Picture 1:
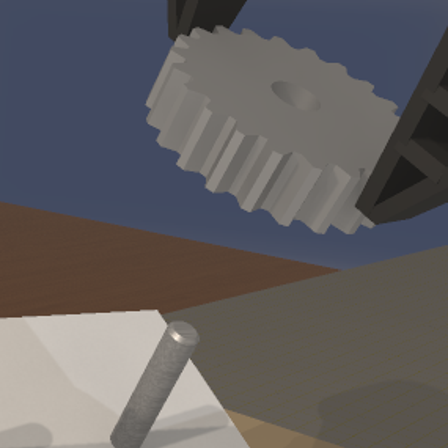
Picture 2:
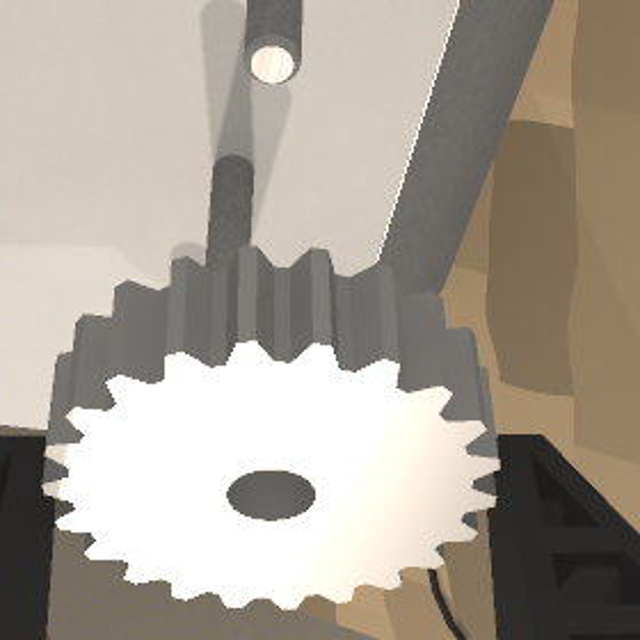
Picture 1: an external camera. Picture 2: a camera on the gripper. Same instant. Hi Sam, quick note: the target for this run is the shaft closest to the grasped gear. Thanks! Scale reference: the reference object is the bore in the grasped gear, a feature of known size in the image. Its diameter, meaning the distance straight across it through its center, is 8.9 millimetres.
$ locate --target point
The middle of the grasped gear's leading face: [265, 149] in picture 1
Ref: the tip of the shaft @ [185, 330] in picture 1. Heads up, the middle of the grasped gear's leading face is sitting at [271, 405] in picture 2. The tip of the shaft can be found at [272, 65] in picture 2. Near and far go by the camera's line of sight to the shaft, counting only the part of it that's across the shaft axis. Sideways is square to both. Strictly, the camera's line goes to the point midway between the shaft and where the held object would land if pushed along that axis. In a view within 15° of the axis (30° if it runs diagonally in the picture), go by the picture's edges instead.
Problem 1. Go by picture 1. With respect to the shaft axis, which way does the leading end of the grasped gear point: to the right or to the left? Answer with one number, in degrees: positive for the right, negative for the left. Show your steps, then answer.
Leading end at [265, 149]
10 mm back along its center line: [292, 103]
If it were straight, that would be at [290, 102]
The difference has a component of 1.6 px to the right
At about 6.05 px/mm, that's 1.6 / 6.05 = 0.3 mm
Its tail end leans asin(0.3 / 10) = 2° that way, so its leading end points to the left
Answer: -2

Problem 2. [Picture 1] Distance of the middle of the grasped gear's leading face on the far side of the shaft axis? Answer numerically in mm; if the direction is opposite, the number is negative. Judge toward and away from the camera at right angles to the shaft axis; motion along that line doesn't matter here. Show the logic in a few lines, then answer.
Picture 1: leading end at [265, 149], shaft at [185, 330]
Picture 2: leading end at [271, 405], shaft at [272, 65]
Let g be the gap along the axis, d the offset away from picture 1's camera, and s the offset to the right in picture 1
s ≈ -2.6 mm
In picture 1 it looks 34.7 mm out along the axis: 0.81 g + 0.59 d = 34.7
In picture 2 it looks 33.1 mm out along the axis: 0.59 g - 0.65 d - 0.47 s = 33.1
Solving: g = 47.3 mm, d = -6.1 mm
Answer: -6.1
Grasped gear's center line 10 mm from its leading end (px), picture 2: [271, 483]
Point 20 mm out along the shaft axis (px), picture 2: [267, 178]
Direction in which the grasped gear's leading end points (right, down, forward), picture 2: [0.00, -0.84, 0.54]
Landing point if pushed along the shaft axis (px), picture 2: [281, 110]
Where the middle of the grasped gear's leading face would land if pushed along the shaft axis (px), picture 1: [165, 339]

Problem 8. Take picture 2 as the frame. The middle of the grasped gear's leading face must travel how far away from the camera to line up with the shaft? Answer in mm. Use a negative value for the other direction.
-6.4

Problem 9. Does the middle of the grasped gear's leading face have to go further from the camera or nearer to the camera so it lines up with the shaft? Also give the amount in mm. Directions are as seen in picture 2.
Nearer, 6.4 mm

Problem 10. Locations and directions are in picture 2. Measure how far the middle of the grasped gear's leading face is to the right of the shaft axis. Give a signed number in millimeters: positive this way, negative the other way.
1.4

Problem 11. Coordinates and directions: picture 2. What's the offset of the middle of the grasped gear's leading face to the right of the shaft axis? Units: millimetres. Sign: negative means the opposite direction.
1.4
